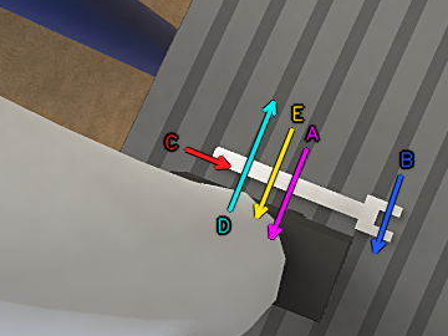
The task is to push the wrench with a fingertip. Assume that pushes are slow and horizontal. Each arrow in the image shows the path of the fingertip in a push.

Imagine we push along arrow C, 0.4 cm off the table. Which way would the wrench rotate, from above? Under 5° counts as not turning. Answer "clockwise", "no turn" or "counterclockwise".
no turn
